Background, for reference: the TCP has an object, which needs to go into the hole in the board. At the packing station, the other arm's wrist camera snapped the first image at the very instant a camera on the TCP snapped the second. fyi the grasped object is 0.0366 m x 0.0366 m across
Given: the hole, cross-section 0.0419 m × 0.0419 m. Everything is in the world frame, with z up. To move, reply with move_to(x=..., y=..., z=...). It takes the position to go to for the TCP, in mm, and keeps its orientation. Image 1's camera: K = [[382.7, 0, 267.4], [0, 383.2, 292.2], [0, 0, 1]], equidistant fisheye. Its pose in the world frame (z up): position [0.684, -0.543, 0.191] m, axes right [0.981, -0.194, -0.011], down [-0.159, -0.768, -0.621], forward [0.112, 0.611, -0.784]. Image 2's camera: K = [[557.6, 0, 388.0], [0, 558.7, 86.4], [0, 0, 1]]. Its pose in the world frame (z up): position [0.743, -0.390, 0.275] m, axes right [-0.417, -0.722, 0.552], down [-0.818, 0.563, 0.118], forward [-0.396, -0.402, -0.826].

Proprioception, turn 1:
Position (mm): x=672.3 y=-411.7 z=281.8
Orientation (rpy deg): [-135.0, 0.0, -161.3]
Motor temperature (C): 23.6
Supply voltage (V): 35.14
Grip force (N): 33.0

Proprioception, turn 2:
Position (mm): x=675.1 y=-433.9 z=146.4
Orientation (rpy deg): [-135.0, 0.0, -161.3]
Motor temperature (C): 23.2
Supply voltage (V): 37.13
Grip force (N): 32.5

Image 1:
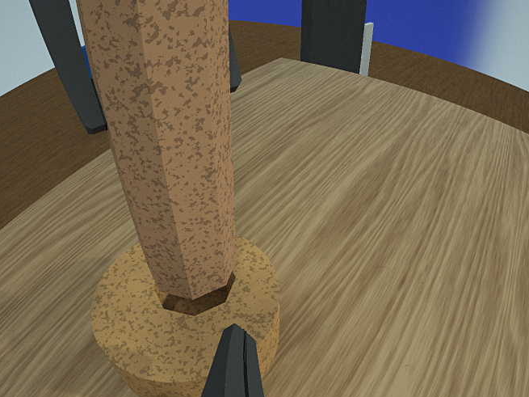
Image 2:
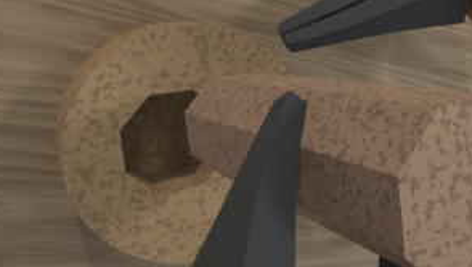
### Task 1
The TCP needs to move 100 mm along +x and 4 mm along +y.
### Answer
move_to(x=775.1, y=-429.9, z=146.4)
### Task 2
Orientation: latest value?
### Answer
[-135.0, 0.0, -161.3]
